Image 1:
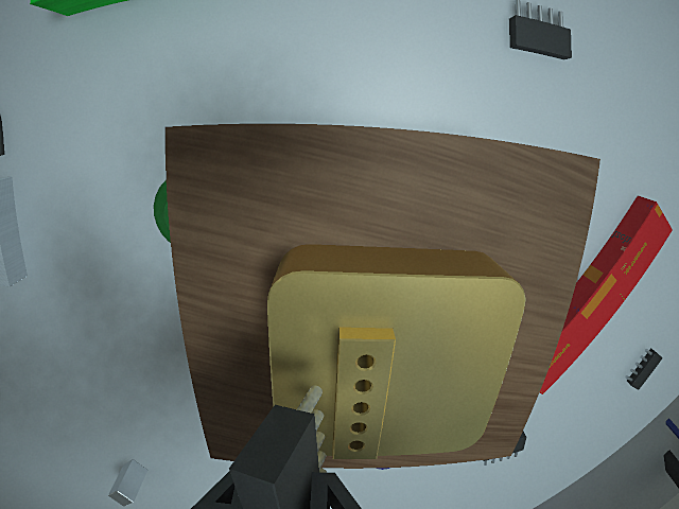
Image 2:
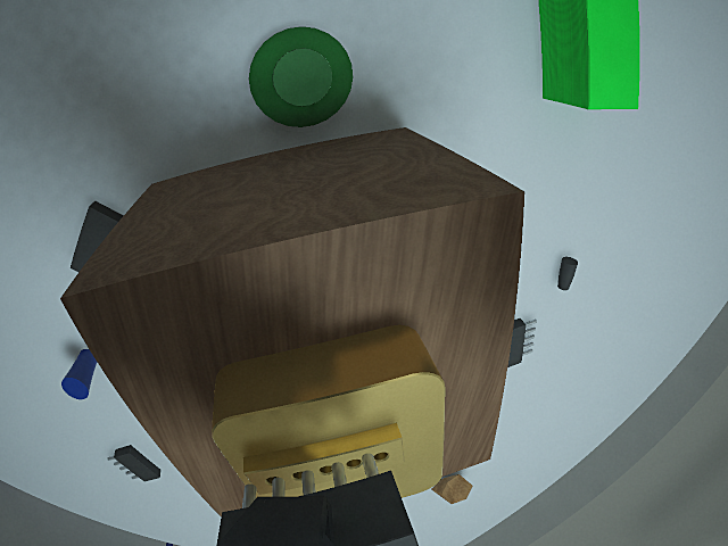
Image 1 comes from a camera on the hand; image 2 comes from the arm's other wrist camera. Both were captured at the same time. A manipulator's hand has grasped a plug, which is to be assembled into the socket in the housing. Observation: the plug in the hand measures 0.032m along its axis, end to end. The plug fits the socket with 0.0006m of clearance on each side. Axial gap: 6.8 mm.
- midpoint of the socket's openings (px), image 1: (360, 408)
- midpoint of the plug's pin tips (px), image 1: (319, 435)
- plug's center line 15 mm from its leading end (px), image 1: (297, 476)
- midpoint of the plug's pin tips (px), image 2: (307, 474)
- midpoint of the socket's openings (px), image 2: (327, 470)
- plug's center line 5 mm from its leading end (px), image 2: (308, 487)
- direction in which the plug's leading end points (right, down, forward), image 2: [-0.16, -0.20, 0.97]
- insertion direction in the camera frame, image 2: [-0.22, -0.49, 0.84]
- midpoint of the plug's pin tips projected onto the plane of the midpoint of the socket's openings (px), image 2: (304, 453)
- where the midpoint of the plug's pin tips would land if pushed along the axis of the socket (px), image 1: (320, 418)

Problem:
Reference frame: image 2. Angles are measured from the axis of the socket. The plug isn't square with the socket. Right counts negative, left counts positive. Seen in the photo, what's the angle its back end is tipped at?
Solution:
3°

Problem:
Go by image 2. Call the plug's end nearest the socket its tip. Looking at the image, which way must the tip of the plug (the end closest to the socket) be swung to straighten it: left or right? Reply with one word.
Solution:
left

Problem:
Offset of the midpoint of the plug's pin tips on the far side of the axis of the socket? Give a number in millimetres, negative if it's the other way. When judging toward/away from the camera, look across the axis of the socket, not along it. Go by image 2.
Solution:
-10.5

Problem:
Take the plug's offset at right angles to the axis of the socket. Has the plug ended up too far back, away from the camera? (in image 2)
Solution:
No

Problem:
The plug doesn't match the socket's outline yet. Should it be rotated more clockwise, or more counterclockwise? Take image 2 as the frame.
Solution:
It should be rotated more clockwise.

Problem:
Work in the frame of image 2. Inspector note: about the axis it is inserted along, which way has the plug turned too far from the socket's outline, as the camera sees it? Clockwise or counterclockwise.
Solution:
counterclockwise

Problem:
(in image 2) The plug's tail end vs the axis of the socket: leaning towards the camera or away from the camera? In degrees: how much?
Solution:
18 deg towards

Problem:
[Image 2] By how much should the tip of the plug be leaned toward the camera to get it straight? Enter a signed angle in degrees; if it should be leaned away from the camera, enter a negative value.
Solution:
18°
